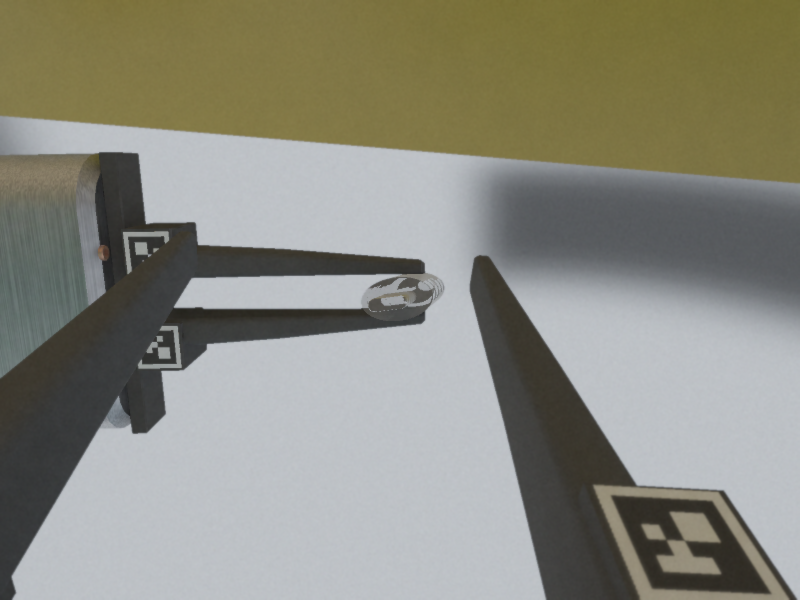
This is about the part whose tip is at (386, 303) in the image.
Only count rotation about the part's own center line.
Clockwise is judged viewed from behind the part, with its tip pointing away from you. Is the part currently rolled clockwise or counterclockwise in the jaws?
Clockwise

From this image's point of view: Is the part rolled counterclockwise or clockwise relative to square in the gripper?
Counterclockwise

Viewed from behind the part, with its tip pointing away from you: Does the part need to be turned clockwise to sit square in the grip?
No

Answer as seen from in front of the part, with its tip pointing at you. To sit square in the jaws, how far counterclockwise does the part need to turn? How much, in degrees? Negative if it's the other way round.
-8
